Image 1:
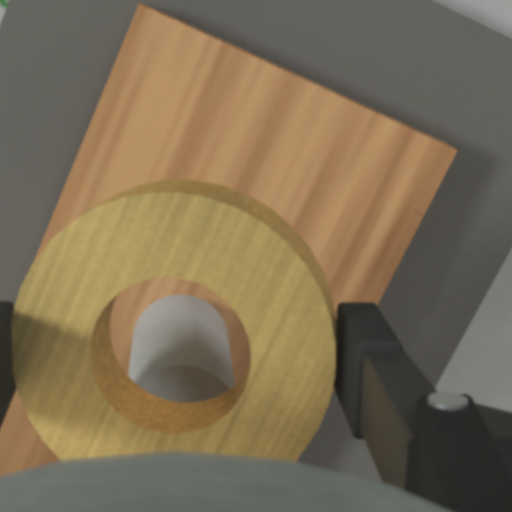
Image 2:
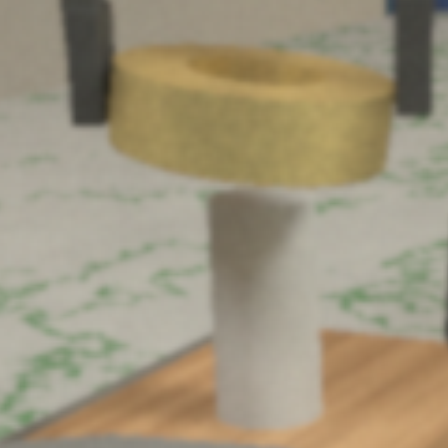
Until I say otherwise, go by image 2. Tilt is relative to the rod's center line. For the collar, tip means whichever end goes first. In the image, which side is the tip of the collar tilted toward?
Left
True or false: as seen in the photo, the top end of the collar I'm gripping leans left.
False
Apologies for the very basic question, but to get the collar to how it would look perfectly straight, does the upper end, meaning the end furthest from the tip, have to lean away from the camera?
Yes
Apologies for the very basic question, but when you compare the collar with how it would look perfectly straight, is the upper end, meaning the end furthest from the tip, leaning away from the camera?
No
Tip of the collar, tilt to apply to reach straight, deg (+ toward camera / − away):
4.0°
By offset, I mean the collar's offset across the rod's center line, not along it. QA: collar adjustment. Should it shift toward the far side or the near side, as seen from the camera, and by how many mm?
Far side, 21.0 mm
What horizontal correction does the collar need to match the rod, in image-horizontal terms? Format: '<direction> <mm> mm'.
right 2.4 mm
